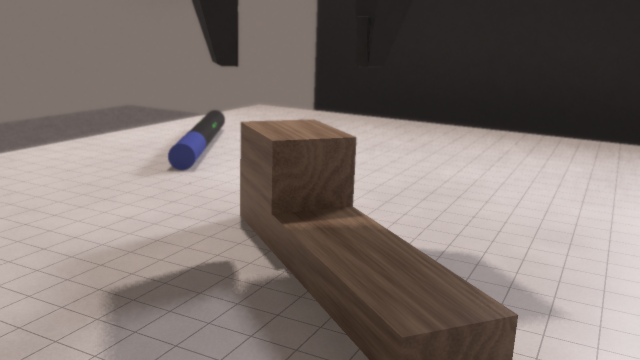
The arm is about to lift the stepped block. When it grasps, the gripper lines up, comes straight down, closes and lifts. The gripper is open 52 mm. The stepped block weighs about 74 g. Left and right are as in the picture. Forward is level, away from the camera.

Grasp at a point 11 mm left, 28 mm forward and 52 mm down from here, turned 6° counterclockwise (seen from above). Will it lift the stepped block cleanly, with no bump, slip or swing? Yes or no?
Yes
